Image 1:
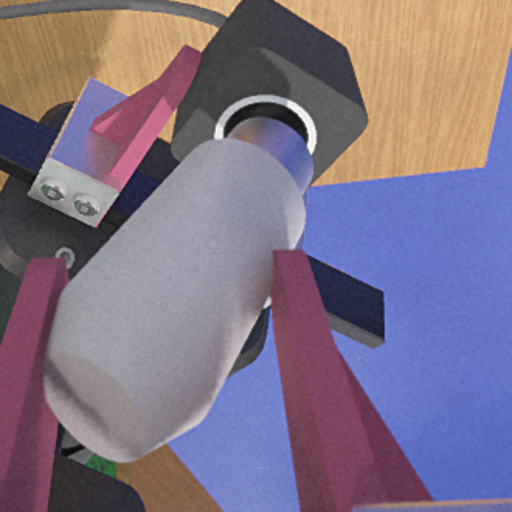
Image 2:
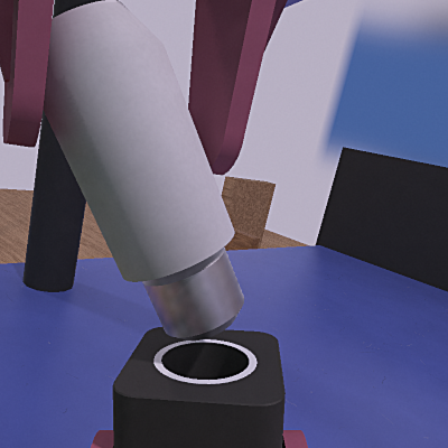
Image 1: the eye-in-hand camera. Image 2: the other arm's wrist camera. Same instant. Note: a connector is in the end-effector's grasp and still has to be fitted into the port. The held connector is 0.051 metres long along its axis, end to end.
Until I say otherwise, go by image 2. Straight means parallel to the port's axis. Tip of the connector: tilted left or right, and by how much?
Right by 22°
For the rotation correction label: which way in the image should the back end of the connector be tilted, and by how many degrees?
Right, 22°
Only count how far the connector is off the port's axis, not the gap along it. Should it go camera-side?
Yes.
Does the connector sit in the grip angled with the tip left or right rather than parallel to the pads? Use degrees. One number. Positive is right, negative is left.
30
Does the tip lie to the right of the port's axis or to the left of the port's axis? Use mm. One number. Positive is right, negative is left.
0
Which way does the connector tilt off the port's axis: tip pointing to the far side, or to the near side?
Far side
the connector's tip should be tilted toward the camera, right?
yes
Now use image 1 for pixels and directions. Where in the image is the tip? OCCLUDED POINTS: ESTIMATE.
[274, 151]
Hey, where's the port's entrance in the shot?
[265, 137]
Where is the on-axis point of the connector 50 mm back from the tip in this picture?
[97, 399]
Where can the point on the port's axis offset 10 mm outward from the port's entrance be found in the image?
[266, 175]
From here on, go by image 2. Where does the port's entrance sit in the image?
[205, 359]
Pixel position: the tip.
[208, 323]
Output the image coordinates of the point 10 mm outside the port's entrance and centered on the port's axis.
[206, 303]
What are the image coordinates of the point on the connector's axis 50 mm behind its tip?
[82, 27]
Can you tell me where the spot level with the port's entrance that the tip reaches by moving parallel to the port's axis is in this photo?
[207, 354]
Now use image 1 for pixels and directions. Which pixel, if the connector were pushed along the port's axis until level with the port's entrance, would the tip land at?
[272, 130]
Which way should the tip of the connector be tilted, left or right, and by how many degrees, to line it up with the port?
Left, 22 degrees
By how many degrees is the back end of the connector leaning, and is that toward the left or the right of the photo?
22°, toward the left.
